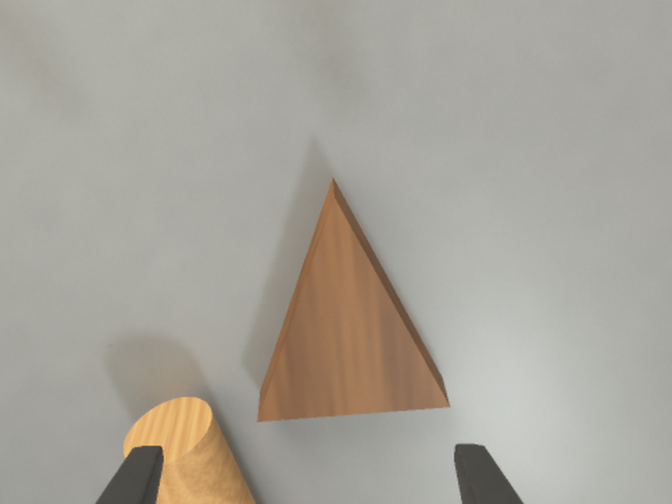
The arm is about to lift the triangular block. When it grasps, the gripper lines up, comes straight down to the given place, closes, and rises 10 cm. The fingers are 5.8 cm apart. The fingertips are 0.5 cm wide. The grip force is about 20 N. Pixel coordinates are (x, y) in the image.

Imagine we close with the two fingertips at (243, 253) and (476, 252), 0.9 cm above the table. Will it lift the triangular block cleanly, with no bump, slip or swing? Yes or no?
Yes
